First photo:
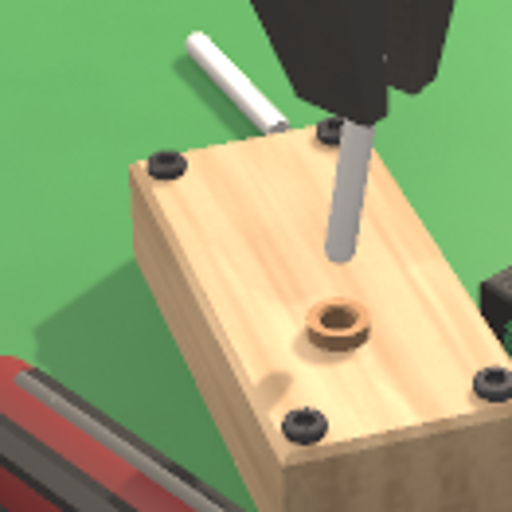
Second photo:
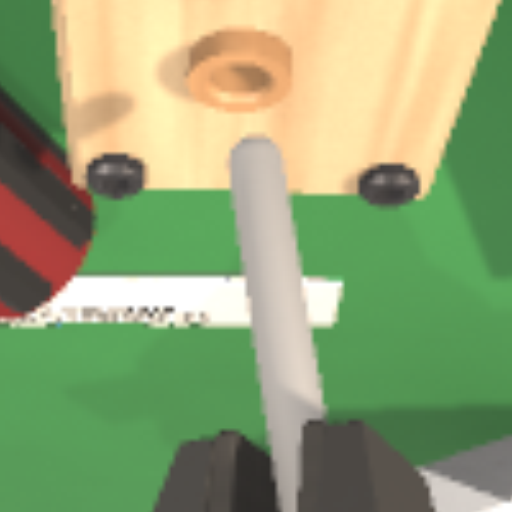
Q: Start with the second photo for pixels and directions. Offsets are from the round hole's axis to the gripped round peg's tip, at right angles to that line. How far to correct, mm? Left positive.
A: 1.4 mm

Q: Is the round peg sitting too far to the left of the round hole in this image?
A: No

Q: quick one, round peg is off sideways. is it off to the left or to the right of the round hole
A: to the right

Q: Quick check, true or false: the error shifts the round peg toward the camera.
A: True

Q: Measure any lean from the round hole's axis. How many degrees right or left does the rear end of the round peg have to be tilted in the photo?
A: 8° left.

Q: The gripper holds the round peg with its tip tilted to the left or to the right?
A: The tip is tilted to the left.
